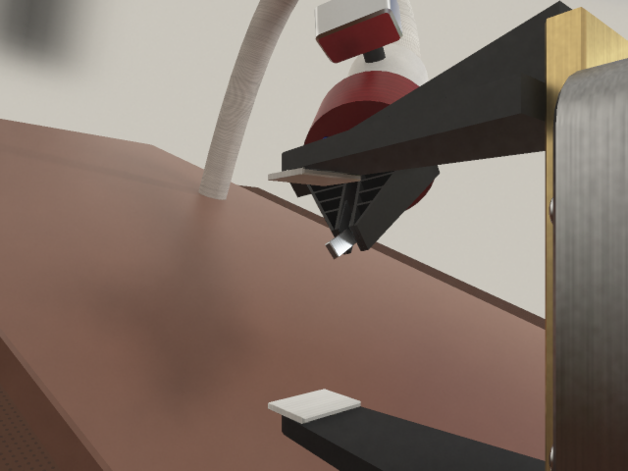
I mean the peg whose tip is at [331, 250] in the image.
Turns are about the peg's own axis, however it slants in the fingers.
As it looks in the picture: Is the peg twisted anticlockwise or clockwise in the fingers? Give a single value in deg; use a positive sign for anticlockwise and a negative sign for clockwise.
17.6
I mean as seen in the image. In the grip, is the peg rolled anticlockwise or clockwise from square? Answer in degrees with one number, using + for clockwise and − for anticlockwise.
-17.6
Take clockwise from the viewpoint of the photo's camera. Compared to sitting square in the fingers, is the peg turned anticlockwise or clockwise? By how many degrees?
anticlockwise, 17.6 degrees
